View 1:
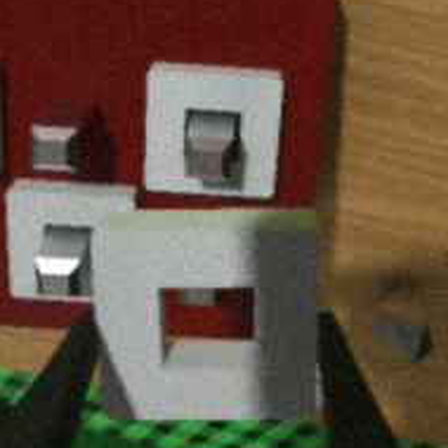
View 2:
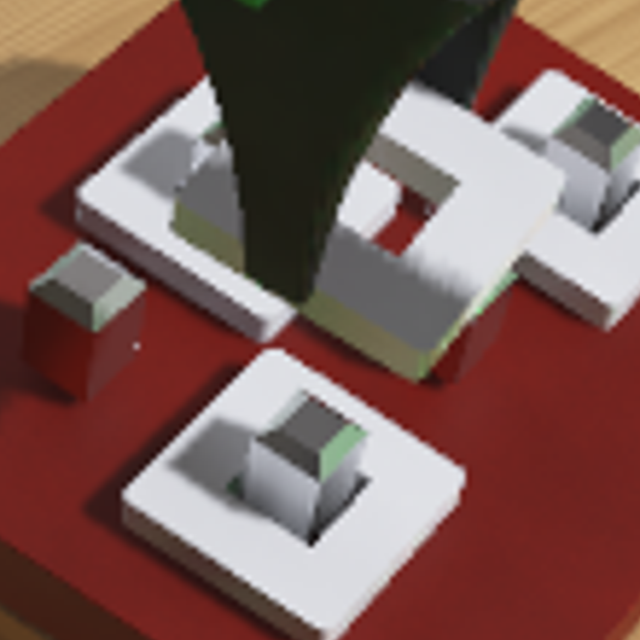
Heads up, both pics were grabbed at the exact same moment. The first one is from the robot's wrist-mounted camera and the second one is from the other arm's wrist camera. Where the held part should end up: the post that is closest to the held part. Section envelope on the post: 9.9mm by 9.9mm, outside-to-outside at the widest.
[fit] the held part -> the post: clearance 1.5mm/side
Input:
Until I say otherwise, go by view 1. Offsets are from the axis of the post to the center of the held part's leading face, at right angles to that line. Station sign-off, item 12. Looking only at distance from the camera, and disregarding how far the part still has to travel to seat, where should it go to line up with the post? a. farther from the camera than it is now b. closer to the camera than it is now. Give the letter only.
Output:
a
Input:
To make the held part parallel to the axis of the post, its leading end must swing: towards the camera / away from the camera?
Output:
towards
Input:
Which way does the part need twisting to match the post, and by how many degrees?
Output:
Clockwise, 4°
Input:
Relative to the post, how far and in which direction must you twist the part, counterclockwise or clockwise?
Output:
Twist it 4° clockwise.
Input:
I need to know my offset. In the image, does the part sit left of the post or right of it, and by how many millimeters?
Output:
Right of it, 3.6 mm
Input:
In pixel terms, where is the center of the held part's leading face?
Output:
(210, 302)
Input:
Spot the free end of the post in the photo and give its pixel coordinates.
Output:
(207, 163)
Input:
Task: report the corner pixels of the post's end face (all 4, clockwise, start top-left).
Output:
(194, 149), (222, 151), (221, 176), (193, 174)
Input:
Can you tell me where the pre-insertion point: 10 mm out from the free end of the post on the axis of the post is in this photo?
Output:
(203, 187)
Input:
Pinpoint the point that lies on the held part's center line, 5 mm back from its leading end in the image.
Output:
(207, 325)
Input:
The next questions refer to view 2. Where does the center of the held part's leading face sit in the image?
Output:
(367, 218)
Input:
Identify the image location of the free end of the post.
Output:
(313, 425)
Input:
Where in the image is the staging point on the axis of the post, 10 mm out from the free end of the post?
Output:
(324, 377)
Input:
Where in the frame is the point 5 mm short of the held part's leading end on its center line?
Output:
(376, 189)
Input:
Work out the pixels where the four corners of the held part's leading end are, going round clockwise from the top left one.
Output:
(320, 59), (558, 206), (416, 387), (162, 230)
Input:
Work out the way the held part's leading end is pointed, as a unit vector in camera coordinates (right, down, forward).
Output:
[-0.36, 0.52, 0.77]
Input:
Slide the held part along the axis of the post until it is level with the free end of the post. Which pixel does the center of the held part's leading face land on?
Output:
(309, 455)
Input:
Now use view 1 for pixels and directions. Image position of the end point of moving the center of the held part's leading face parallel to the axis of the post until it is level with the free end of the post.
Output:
(226, 155)
